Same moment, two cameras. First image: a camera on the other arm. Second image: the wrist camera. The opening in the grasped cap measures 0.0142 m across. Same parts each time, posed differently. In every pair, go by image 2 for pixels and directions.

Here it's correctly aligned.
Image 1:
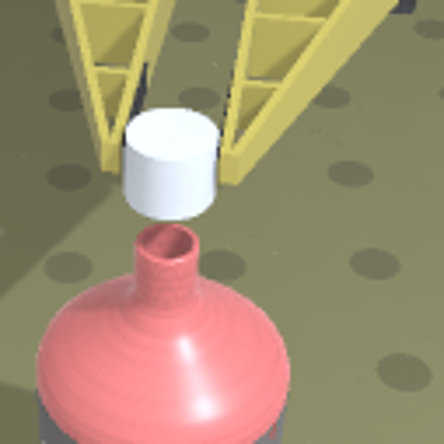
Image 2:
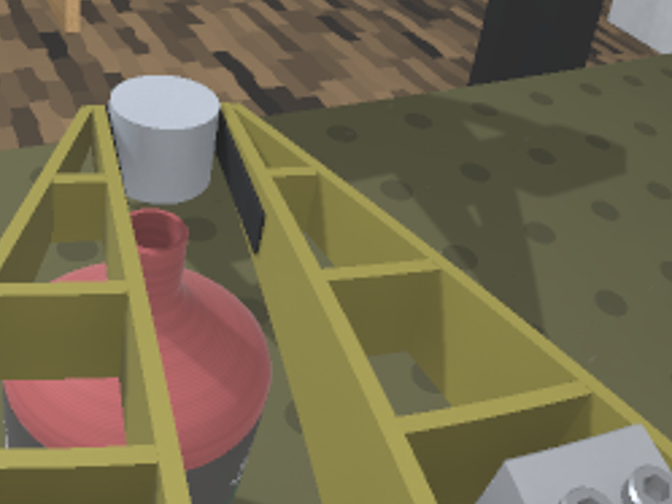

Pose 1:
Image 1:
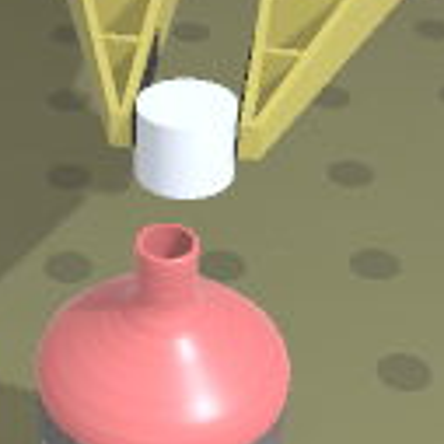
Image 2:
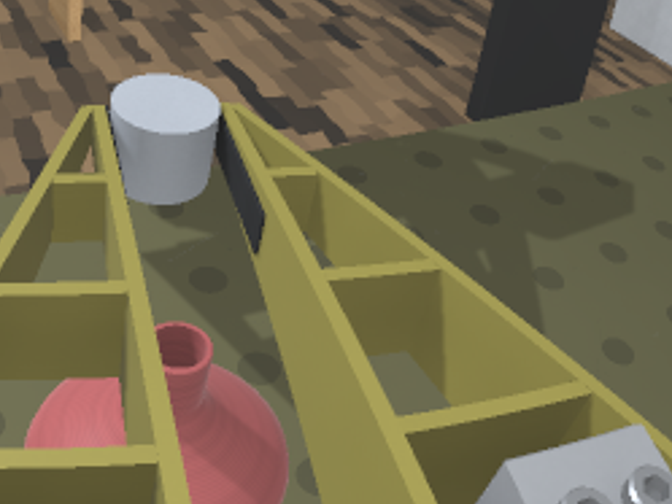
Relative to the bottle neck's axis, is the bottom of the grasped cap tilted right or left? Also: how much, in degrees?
2° left
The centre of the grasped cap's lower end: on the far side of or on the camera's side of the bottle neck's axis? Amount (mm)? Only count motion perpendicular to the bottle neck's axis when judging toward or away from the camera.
12.8 mm to the far side

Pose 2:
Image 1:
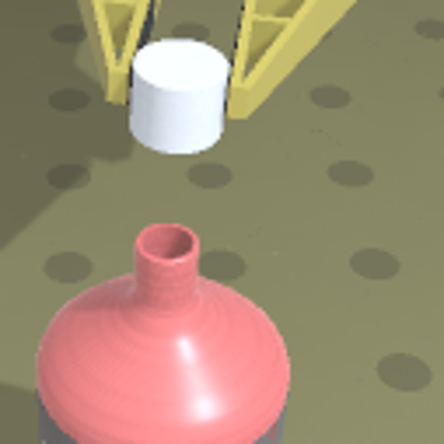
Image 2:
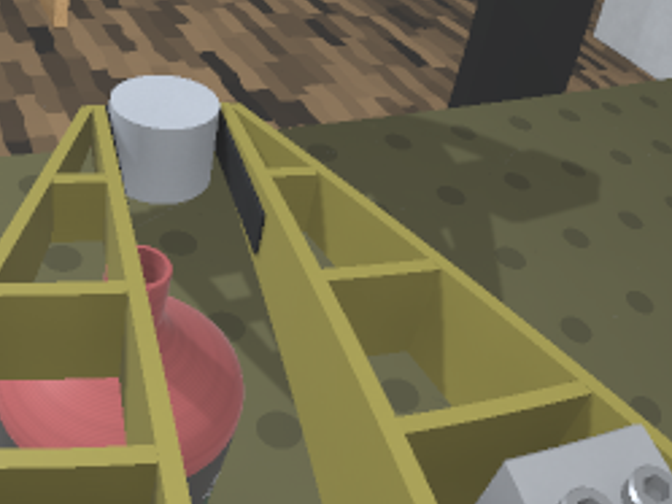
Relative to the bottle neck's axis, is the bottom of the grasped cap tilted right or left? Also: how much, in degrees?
2° right
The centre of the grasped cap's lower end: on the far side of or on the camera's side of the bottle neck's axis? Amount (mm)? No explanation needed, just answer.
4.1 mm to the camera's side
